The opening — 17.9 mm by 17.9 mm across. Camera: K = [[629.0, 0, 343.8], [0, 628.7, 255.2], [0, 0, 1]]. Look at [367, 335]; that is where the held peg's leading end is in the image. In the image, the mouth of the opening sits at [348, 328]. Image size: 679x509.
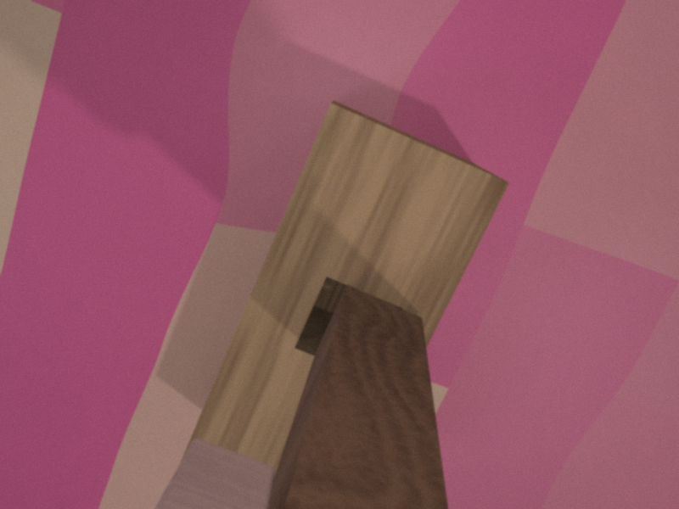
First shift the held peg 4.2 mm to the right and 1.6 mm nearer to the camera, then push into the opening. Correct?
No. That move goes the wrong way. Tilt the held peg's back end 4° to the right and 2° further from the camera, pivoting on its tip. Shift the held peg 4.2 mm to the left and 1.6 mm nearer to the camera. Then push it straight in.
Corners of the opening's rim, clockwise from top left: [326, 276], [402, 308], [368, 377], [294, 348]
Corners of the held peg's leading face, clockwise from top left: [348, 286], [419, 318], [387, 383], [317, 352]
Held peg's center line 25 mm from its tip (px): [362, 383]
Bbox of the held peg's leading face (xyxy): [317, 286, 419, 383]
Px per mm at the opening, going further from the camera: 4.3
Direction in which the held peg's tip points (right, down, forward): [0.08, -0.22, 0.97]

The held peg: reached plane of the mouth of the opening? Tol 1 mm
Yes
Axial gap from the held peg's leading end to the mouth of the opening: 0.9 mm
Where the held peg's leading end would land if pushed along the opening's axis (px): [367, 334]
